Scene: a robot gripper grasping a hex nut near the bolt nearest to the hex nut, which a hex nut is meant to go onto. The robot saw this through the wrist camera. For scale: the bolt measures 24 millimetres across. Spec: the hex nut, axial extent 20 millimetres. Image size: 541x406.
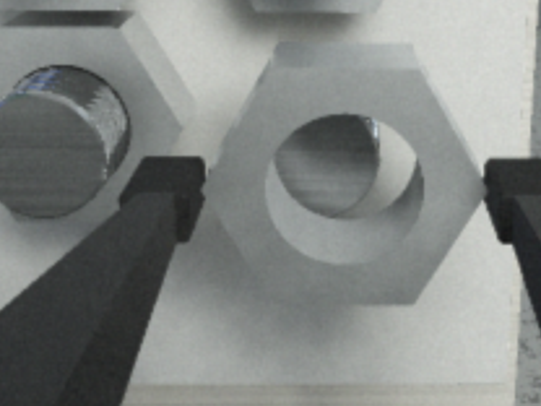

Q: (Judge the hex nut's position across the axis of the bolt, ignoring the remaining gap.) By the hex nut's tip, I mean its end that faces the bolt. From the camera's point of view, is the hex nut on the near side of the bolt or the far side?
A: The near side.

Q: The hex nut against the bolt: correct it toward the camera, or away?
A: away

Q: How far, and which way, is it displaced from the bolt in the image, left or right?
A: 5.3 mm right

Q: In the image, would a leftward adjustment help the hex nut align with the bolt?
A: Yes

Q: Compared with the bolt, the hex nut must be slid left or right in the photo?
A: Left
